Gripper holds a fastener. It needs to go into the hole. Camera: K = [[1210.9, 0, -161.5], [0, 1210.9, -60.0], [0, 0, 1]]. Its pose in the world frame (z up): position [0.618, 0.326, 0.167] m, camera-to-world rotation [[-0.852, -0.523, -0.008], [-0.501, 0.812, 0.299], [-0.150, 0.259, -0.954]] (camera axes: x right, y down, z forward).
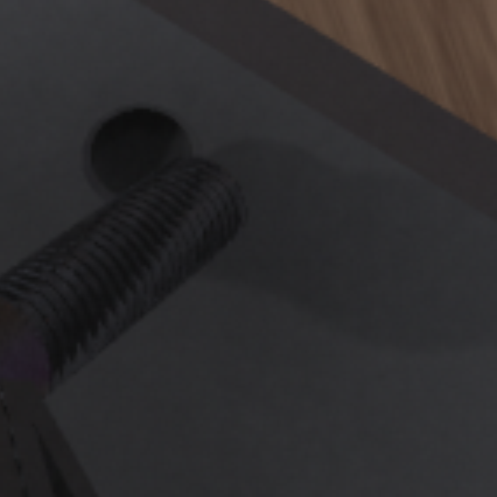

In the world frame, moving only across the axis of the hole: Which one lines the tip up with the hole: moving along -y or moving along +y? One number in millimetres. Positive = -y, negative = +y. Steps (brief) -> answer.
Move right ≈ -4.9 mm, along [-0.68, -0.73, 0.00]
Move farther from the camera ≈ -2.1 mm, along [-0.73, 0.68, 0.00]
y: -4.9 × -0.73 + -2.1 × 0.68 = 2.1 mm
=> -2.1
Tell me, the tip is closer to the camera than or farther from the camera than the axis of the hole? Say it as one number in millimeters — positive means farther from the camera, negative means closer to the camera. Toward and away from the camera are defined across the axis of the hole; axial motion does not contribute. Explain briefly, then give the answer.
Tip at [202, 199], hole at [142, 159]
Gap along the axis ≈ 7.3 mm
Pushed straight in, it lands at [192, 167]
Its miss has a component of 18.1 px farther from the camera
Scale that way ≈ 8.66 px/mm
Offset = 18.1 / 8.66 = 2.1 mm
=> 2.1
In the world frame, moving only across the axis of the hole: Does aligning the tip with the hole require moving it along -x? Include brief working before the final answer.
Move right ≈ -4.9 mm, along [-0.68, -0.73, 0.00]
Move farther from the camera ≈ -2.1 mm, along [-0.73, 0.68, 0.00]
x: -4.9 × -0.68 + -2.1 × -0.73 = 4.9 mm
=> No
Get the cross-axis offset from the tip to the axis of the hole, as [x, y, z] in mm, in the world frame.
[4.9, 2.2, 0.0]
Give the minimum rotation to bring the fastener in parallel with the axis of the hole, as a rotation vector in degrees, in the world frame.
[19, -29, 0]
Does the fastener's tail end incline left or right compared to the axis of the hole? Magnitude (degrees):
Left, 33 degrees
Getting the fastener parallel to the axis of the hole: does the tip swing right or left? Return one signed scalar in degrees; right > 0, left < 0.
-33
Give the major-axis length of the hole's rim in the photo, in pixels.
104 px
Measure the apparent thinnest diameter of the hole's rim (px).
92 px
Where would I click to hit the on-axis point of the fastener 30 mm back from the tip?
[30, 328]
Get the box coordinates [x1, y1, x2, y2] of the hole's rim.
[90, 112, 194, 205]
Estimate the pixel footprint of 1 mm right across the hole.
9.5
